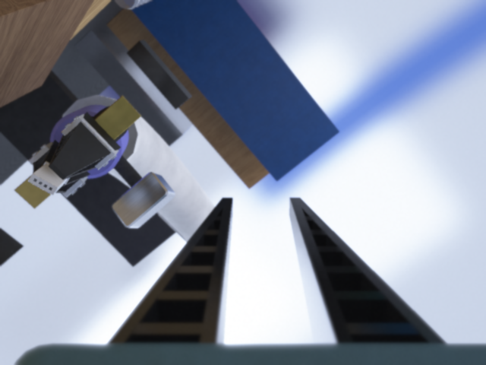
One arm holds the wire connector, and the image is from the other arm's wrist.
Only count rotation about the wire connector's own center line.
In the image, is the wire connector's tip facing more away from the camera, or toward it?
Toward

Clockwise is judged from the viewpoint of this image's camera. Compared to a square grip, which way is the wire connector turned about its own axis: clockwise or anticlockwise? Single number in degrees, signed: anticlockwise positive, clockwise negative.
15
